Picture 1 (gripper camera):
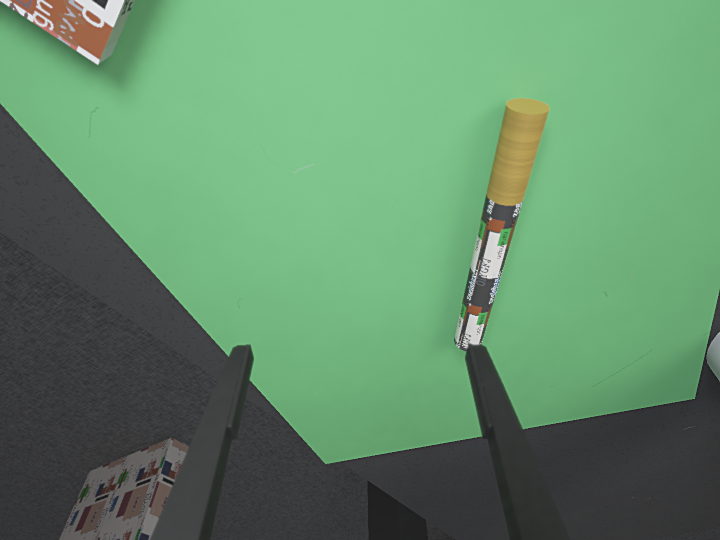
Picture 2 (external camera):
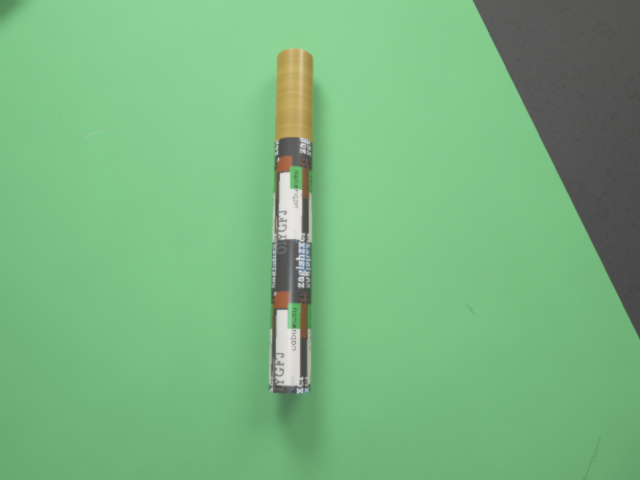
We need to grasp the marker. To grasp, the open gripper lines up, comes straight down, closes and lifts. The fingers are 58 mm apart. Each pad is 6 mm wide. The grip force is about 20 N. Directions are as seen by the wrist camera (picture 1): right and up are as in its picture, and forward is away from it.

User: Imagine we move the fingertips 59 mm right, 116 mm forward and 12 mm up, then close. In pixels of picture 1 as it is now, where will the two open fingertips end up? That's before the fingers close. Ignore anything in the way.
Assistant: [416, 289] and [526, 289]

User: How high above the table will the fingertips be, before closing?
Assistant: 7 mm

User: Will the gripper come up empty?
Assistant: No.
